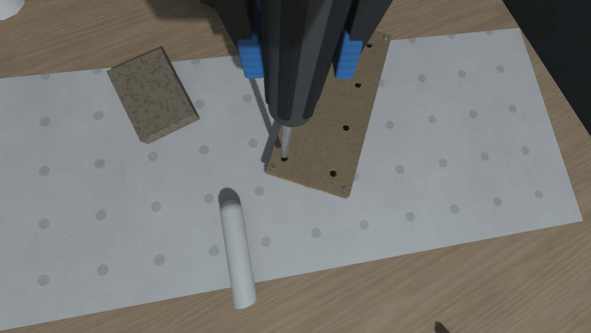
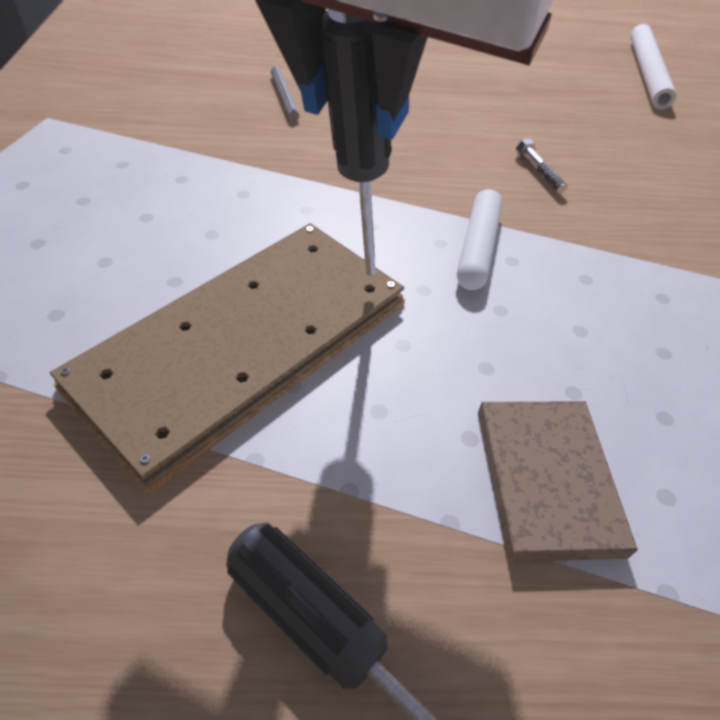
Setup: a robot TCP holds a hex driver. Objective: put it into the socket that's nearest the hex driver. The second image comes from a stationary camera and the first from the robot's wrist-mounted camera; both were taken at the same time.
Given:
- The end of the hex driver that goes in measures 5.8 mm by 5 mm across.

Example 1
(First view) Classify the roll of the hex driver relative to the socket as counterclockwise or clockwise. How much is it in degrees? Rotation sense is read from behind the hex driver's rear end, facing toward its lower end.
Unclear from this view: probably between 5° counterclockwise and 35° counterclockwise. I'd look again from closer, or from another side.
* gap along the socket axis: 11 mm
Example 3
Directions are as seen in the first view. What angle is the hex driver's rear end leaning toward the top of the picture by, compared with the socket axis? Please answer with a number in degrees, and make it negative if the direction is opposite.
8
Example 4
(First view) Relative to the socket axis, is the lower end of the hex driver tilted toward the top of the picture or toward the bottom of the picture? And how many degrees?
down, 8°
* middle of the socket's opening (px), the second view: (369, 288)
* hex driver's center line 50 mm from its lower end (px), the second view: (365, 198)
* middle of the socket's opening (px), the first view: (284, 157)
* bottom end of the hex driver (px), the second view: (371, 272)
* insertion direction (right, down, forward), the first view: [-0.06, 0.14, 0.99]
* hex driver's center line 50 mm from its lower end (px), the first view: (288, 125)
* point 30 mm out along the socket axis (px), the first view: (283, 149)
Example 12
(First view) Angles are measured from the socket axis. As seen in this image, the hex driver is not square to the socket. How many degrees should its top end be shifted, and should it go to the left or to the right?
4 degrees, to the left
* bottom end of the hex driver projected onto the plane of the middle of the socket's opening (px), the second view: (369, 288)
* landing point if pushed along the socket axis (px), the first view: (284, 158)
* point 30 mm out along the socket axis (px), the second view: (373, 245)
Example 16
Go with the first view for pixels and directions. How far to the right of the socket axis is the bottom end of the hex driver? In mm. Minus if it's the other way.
0
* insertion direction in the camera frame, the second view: [-0.06, 0.63, 0.77]
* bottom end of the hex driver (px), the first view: (284, 155)
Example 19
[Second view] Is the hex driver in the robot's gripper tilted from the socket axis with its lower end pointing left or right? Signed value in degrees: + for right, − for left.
6
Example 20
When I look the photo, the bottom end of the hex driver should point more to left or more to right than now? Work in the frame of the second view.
left
